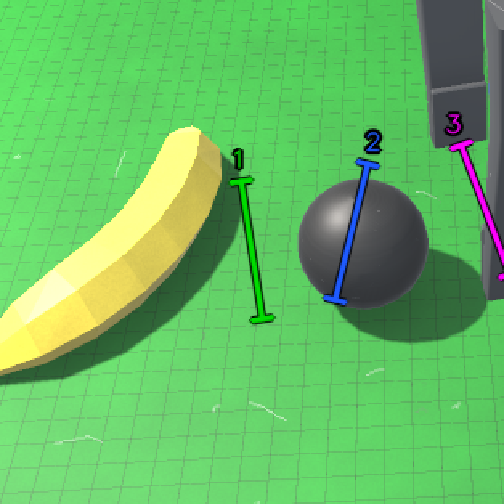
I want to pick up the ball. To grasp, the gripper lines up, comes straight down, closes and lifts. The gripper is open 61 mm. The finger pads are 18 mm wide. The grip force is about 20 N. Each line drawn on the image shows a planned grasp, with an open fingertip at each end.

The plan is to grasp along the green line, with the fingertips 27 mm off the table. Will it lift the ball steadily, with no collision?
No.
